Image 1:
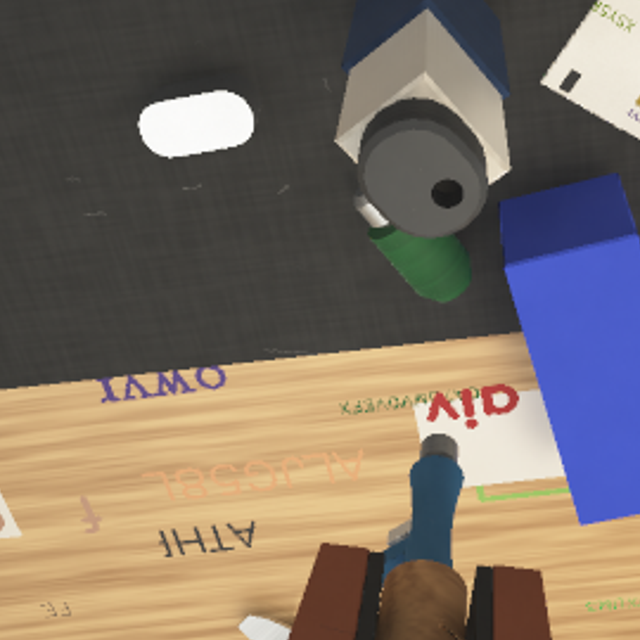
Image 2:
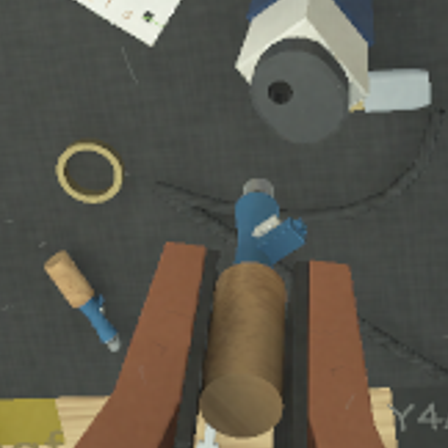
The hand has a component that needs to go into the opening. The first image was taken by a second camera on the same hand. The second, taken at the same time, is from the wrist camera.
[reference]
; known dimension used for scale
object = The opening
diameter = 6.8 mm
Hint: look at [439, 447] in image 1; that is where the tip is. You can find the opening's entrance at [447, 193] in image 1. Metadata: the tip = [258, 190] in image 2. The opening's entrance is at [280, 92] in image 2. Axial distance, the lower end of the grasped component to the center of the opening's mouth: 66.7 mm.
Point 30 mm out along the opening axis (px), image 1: [448, 271]
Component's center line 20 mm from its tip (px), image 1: [430, 541]
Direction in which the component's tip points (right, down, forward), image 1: [0.06, -0.47, 0.88]
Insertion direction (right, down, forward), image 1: [-0.01, -0.51, 0.86]
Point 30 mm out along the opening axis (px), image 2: [269, 144]
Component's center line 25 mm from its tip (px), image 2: [251, 276]
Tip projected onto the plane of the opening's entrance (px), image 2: [286, 60]
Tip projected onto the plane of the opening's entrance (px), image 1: [440, 232]
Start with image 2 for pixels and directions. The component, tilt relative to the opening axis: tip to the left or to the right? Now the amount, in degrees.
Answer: 4.0° left
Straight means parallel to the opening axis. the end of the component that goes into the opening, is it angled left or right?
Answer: left
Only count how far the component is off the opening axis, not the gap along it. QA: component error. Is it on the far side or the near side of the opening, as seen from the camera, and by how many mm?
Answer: Near side, 9 mm
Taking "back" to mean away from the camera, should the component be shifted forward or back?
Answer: back
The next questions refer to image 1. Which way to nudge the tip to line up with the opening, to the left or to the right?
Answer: Right
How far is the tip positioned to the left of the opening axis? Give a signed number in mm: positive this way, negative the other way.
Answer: 1
